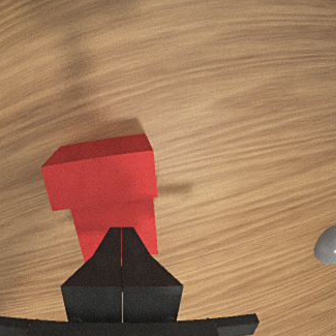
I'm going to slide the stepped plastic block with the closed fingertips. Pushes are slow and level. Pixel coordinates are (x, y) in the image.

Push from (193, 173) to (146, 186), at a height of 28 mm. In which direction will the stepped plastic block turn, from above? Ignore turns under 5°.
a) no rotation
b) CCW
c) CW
a
